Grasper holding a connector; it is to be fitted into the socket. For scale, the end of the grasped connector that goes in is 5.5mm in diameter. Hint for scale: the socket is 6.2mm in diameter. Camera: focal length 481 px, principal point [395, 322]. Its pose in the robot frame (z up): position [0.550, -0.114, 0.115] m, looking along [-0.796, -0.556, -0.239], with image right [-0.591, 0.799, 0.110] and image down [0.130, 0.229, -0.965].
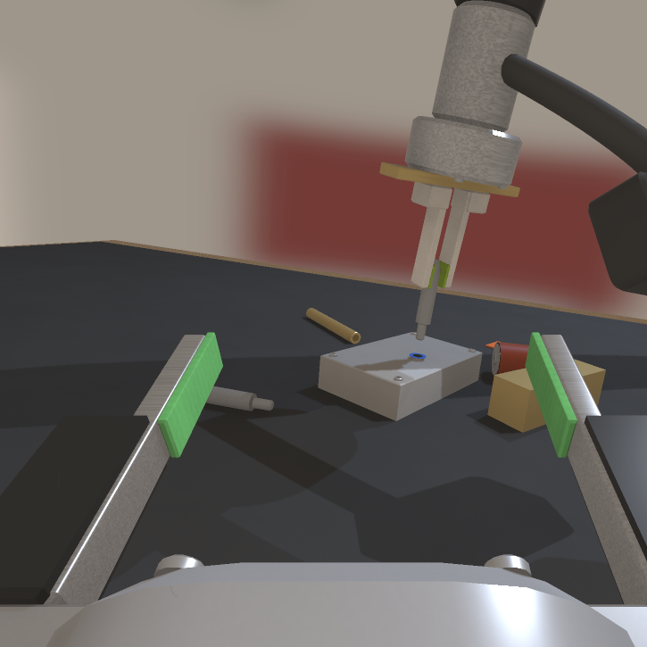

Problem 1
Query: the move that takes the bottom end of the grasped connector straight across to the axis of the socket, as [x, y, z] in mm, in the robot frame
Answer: [0.1, 0.3, 0.0]

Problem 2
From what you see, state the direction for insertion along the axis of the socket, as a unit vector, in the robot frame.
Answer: [0.00, 0.00, -1.00]

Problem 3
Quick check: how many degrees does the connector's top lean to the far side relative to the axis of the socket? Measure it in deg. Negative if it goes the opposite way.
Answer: 3.1

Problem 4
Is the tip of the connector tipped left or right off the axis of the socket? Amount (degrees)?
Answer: Left, 3.5 degrees

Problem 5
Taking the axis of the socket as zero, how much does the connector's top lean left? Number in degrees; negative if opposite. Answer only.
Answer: -3.5

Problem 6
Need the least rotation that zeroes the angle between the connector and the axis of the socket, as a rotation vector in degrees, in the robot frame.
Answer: [1, 4, 0]
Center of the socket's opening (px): [417, 355]
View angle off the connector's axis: 77.7 degrees
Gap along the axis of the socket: 10.7 mm
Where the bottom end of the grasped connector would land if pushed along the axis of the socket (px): [417, 355]
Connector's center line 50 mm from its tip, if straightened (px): [429, 260]
